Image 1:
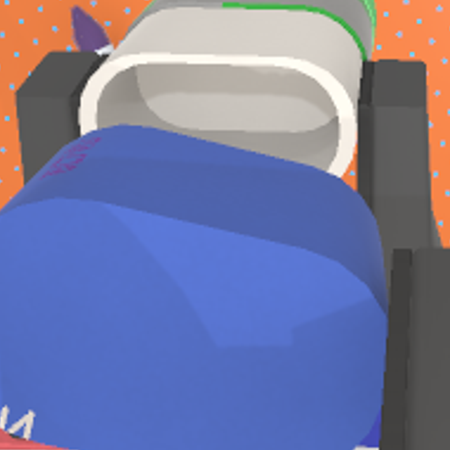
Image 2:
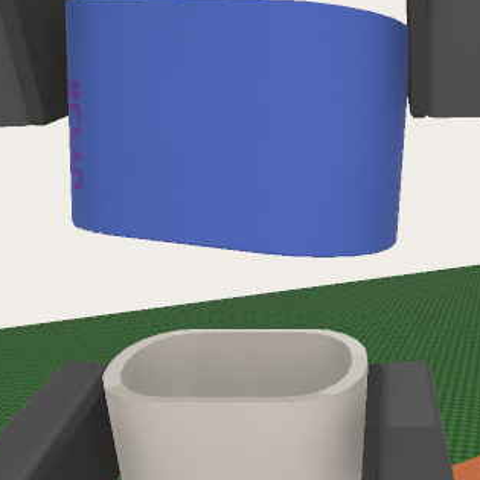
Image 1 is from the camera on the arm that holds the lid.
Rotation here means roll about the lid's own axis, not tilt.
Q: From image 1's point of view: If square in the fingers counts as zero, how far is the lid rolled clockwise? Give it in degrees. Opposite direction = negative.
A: +13.7
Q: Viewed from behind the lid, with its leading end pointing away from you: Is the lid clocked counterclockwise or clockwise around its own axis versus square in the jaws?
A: Clockwise
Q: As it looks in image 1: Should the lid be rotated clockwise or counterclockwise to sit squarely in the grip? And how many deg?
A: 13.7° counterclockwise
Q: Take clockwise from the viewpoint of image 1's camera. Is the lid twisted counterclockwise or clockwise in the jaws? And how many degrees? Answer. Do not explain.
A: 13.7° clockwise
